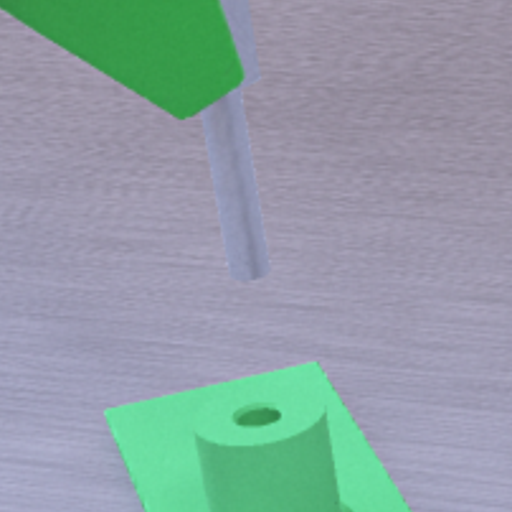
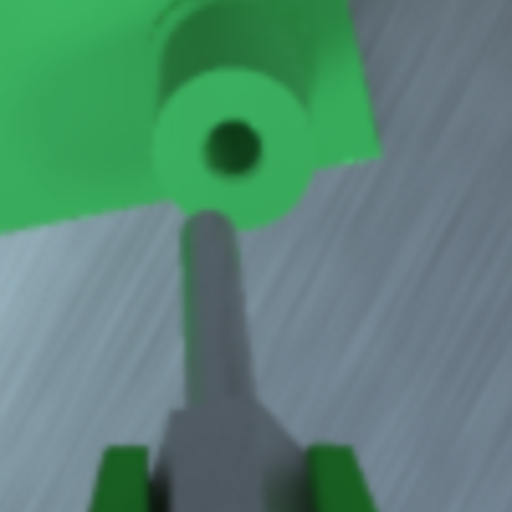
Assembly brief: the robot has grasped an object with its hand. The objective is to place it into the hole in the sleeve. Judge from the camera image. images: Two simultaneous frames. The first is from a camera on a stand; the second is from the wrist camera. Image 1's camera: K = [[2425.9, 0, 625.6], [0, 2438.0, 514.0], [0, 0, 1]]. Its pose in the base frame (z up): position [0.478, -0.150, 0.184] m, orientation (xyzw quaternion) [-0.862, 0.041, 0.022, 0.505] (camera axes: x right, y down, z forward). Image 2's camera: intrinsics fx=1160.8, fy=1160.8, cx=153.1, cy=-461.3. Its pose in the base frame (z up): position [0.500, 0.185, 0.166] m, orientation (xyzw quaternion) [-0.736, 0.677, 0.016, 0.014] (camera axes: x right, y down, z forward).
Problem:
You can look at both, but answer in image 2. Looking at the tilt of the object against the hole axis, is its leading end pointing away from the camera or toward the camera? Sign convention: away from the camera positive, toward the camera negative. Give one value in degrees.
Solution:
0.0
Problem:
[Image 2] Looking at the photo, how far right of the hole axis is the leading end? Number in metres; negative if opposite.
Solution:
-0.0031
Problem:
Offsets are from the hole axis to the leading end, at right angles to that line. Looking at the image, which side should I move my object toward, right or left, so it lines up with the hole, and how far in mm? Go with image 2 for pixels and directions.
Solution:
Right, 3.1 mm
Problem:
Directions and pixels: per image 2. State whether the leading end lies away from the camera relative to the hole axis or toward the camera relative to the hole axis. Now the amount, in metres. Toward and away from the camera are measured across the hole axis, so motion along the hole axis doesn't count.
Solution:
toward, 0.0021 m
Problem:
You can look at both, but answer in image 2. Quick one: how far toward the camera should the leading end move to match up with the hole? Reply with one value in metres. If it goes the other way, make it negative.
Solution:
-0.0021
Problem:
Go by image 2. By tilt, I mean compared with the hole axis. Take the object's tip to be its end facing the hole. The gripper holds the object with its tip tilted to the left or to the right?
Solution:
The tip is tilted to the left.
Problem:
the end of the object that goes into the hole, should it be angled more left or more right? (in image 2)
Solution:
right
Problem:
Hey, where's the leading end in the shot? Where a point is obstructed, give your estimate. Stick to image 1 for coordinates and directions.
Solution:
(250, 271)
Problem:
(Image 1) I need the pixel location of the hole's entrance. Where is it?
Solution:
(258, 414)
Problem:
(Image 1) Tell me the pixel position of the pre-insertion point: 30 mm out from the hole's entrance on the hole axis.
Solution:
(226, 226)
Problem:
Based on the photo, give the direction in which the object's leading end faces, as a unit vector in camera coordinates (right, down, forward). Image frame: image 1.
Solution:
[0.07, 0.85, 0.52]
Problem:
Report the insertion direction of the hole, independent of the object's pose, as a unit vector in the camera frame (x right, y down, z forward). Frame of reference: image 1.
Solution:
[0.08, 0.87, 0.49]
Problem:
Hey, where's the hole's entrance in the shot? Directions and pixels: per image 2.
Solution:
(233, 149)
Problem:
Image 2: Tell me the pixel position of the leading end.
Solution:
(208, 239)
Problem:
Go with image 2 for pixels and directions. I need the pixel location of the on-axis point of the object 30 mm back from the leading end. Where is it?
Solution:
(227, 474)
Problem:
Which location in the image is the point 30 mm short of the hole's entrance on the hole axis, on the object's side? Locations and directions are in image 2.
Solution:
(241, 315)
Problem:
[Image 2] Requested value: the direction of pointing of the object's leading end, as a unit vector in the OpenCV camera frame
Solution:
[0.00, 0.00, 1.00]
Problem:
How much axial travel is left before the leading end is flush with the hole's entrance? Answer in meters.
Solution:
0.0214 m
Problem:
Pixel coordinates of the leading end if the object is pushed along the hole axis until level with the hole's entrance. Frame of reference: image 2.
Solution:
(207, 132)
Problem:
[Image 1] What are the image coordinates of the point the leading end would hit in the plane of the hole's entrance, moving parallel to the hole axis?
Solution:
(272, 403)
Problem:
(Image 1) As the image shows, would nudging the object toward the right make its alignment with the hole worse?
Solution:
Yes
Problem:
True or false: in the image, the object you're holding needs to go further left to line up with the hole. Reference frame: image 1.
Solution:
True
